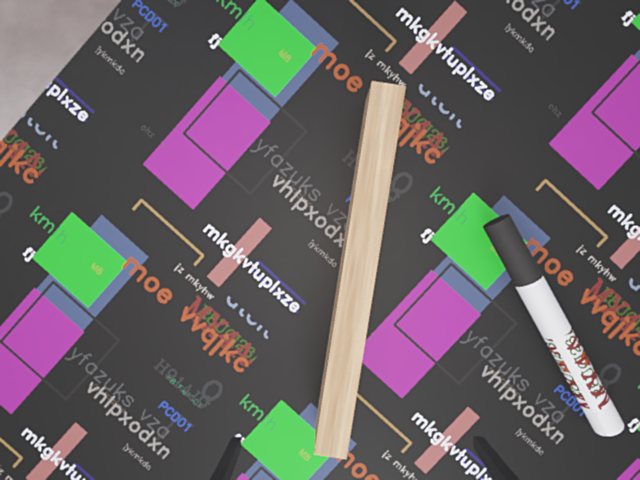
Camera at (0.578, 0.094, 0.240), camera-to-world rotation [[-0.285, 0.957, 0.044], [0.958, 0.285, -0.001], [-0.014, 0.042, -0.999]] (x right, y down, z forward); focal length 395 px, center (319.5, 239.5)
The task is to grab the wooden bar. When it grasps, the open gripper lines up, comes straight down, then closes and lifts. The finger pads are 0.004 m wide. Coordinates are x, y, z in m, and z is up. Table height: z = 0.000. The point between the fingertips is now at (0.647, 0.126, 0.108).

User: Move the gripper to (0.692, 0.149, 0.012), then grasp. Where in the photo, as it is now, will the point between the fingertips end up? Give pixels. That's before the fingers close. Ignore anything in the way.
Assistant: (359, 434)

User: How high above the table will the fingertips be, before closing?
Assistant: 0.012 m

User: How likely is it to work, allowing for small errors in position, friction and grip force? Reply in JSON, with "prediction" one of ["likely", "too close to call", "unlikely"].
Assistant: {"prediction": "too close to call"}

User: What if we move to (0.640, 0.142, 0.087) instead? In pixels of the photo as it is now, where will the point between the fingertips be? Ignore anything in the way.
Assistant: (396, 406)

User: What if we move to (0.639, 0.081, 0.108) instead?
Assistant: (237, 381)

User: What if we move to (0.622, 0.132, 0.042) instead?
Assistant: (372, 327)

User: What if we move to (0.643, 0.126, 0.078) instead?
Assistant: (353, 392)
